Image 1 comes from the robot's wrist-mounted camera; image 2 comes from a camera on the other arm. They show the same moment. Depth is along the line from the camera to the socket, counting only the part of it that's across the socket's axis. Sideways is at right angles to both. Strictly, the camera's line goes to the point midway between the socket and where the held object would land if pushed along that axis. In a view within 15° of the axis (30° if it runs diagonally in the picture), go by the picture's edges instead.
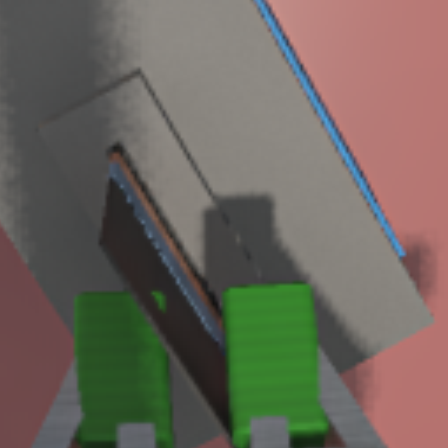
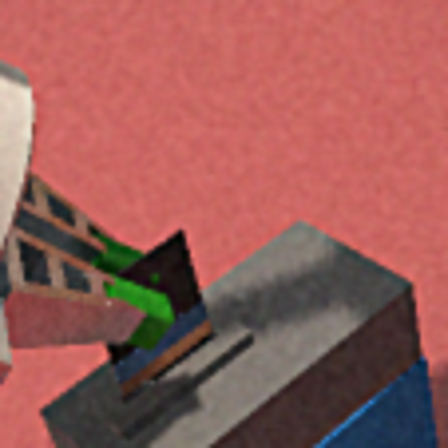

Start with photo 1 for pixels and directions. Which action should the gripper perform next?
It's lined up and straight, so guide it straight in.

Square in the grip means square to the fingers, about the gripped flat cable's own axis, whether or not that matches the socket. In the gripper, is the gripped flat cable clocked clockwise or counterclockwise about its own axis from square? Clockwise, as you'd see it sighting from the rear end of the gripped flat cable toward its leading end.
Counterclockwise
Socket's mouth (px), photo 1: (171, 243)
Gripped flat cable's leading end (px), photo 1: (171, 246)
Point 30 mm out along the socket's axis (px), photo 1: (174, 346)
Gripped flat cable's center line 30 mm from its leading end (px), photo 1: (174, 351)
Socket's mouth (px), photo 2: (169, 366)
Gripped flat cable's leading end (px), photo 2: (168, 362)
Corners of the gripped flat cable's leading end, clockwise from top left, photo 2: (124, 394), (209, 330), (211, 331), (126, 395)
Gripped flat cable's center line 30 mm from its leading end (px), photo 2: (137, 266)
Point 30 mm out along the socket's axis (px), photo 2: (138, 271)
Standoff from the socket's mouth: 1.4 mm
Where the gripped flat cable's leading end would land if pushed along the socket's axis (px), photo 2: (169, 366)
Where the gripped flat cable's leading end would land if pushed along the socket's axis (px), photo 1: (171, 243)

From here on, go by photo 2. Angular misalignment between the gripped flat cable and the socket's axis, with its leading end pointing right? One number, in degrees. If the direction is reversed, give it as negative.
0
